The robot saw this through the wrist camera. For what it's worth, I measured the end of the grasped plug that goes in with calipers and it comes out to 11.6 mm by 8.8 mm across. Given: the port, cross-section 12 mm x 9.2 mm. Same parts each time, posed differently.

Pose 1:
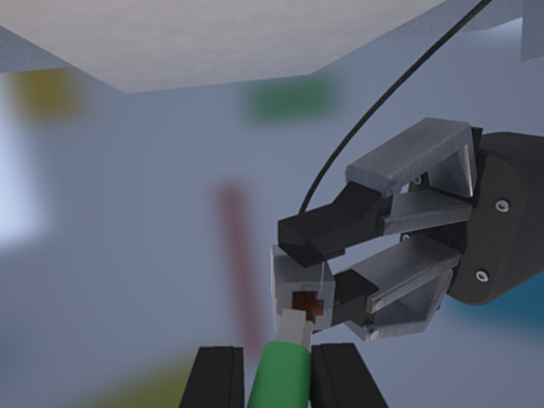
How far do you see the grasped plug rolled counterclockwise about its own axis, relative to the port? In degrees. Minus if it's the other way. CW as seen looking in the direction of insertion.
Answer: 0.0
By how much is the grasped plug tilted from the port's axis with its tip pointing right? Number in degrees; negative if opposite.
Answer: 13.4
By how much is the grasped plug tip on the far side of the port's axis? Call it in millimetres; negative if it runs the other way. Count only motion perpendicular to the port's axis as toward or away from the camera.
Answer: 1.7
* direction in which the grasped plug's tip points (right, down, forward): [0.21, -0.35, 0.92]
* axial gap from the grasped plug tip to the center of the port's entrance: 4.7 mm

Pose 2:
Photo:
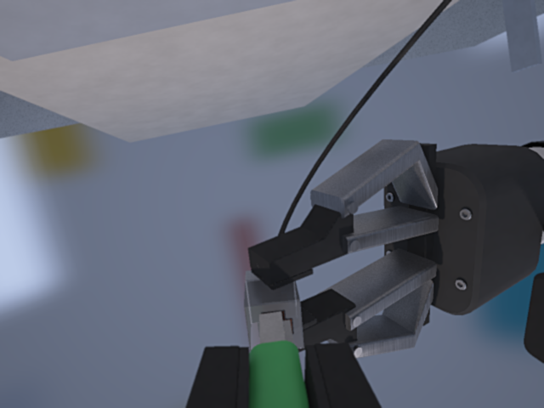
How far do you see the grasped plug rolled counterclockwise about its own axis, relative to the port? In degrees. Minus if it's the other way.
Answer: 2.0
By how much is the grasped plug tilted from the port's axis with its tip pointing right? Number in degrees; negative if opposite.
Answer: 0.0
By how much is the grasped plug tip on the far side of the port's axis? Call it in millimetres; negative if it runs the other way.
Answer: -5.5
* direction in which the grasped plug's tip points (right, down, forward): [-0.03, -0.27, 0.96]
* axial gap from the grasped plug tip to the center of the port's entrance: 7.5 mm

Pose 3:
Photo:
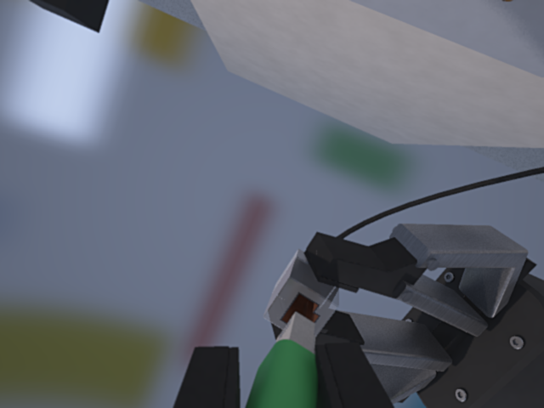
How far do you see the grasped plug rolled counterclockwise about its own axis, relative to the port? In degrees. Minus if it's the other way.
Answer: 0.0
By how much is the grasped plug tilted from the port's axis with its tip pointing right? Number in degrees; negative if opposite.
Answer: 0.0
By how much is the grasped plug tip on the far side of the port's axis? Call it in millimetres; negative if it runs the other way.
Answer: -0.1
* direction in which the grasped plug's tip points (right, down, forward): [0.23, -0.25, 0.94]
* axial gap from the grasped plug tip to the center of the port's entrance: 9.6 mm

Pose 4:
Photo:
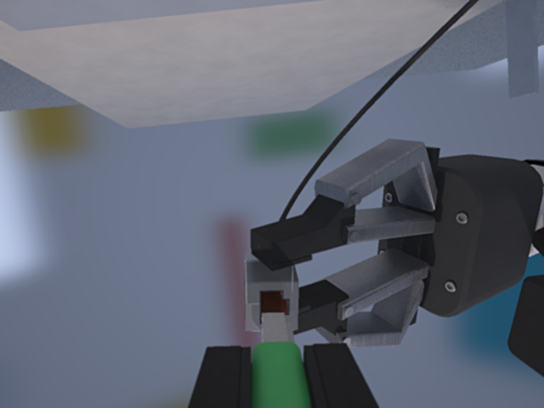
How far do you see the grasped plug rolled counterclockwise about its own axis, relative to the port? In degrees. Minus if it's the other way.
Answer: 0.0
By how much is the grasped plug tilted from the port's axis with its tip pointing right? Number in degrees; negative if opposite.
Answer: 0.0
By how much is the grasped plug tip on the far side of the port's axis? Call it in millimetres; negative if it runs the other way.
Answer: -0.1
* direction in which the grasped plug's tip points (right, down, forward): [-0.03, -0.27, 0.96]
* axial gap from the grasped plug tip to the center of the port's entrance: 11.1 mm

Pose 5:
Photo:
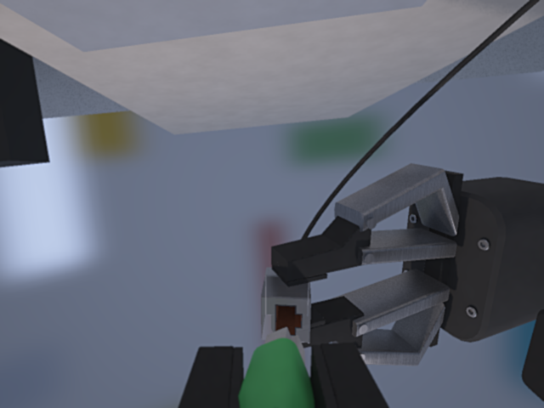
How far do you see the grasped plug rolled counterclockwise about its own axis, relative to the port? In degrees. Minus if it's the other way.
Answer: 24.2
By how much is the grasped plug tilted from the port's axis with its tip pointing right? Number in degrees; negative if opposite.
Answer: 1.2
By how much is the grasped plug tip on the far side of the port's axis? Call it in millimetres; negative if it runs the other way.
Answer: -4.9
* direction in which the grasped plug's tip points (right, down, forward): [0.10, 0.06, 0.99]
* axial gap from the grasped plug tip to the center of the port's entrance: 21.0 mm

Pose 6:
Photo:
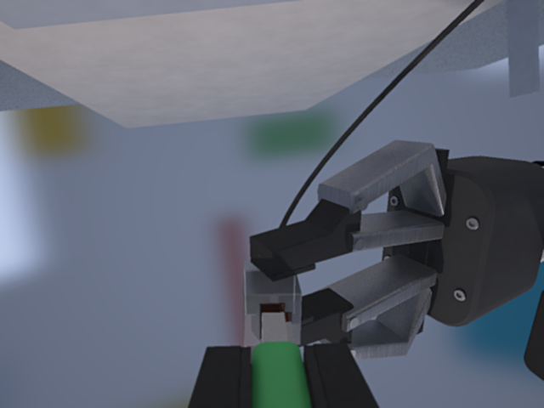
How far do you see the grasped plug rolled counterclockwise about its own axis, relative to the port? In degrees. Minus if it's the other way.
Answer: 0.0
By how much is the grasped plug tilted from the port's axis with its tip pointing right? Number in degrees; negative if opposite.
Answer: 0.0
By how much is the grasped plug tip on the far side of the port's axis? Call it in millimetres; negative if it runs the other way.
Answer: 0.0
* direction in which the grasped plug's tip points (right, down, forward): [-0.03, -0.27, 0.96]
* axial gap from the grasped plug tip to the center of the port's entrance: 3.7 mm

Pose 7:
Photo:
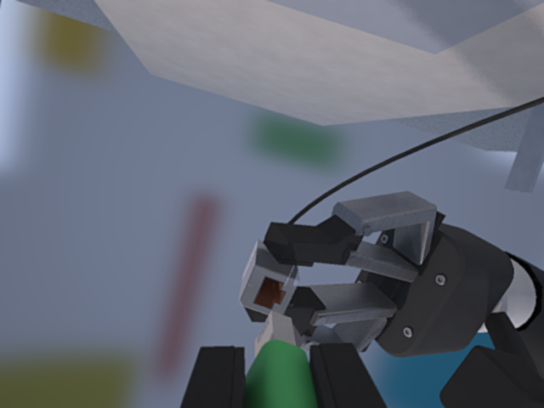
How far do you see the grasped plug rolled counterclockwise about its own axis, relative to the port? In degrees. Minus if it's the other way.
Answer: -4.0
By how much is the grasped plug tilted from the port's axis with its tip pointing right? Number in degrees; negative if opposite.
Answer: -3.1
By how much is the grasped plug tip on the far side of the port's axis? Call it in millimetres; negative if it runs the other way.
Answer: -4.5
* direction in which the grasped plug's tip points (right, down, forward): [-0.03, -0.27, 0.96]
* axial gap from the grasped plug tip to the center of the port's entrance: 26.3 mm

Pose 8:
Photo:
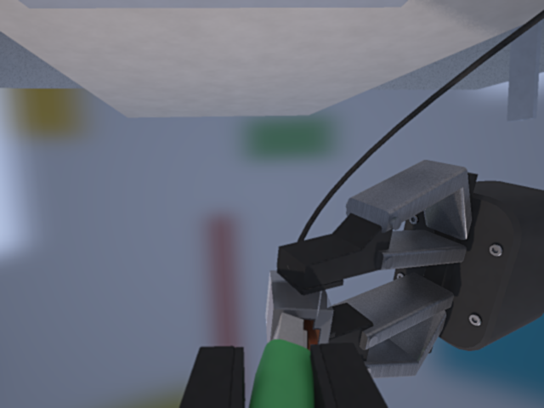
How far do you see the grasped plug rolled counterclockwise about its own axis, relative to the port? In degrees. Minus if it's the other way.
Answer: -11.9
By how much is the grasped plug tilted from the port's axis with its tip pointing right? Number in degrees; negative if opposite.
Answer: 8.4
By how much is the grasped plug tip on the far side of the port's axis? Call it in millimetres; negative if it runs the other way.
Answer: -3.0
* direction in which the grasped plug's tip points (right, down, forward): [0.13, -0.23, 0.97]
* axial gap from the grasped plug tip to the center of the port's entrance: 0.7 mm
